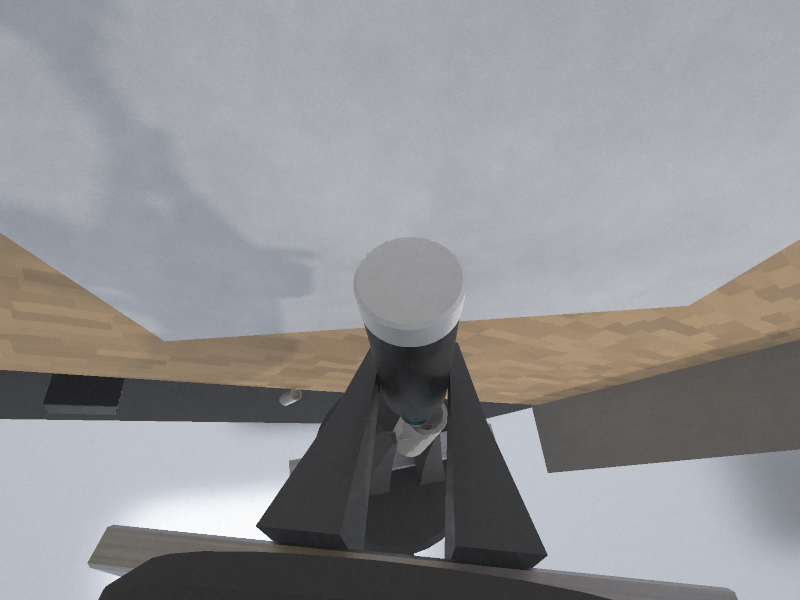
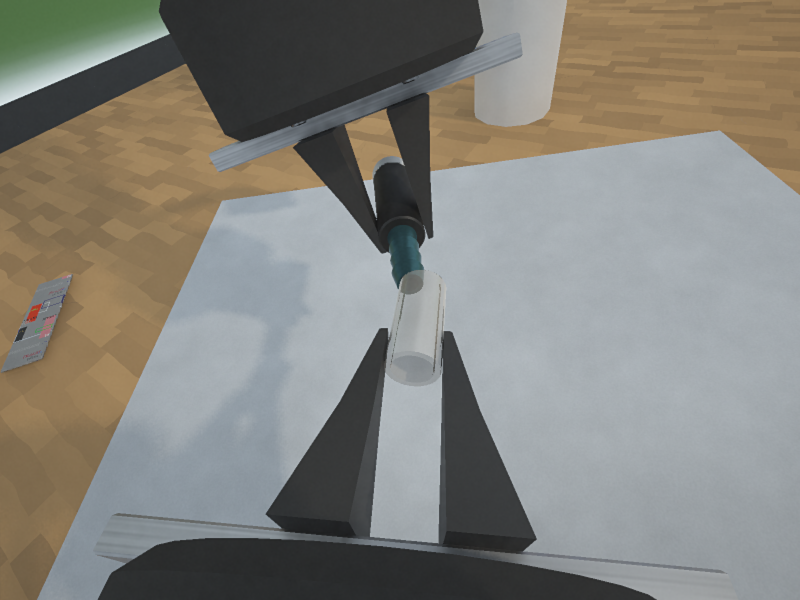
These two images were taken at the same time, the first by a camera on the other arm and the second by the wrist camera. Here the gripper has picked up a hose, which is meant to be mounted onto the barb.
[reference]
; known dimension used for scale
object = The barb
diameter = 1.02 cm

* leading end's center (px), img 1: [426, 413]
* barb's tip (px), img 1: [416, 413]
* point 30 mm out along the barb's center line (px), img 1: [417, 434]
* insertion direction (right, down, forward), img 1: [-0.05, -0.53, -0.85]
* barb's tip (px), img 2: [410, 284]
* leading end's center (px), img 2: [422, 287]
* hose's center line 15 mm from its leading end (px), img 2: [418, 324]
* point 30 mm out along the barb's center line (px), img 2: [424, 366]
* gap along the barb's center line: 0.2 cm
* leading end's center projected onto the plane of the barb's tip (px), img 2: [422, 283]
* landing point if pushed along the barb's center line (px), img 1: [427, 411]
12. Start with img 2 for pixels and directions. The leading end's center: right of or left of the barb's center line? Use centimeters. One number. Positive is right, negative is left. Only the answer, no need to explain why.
0.4
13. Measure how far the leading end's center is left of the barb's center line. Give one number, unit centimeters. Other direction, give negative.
-0.4
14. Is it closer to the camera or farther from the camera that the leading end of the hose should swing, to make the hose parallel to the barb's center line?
closer
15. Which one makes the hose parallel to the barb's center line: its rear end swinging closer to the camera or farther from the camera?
farther
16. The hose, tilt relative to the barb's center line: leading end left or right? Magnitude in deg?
12.4 deg right
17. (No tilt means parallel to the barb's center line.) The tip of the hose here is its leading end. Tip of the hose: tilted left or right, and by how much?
Right by 12.4°
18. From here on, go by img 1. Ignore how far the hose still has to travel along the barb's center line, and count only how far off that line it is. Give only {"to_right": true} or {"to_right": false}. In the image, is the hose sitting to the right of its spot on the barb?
{"to_right": true}
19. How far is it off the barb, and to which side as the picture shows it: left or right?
3 mm to the right
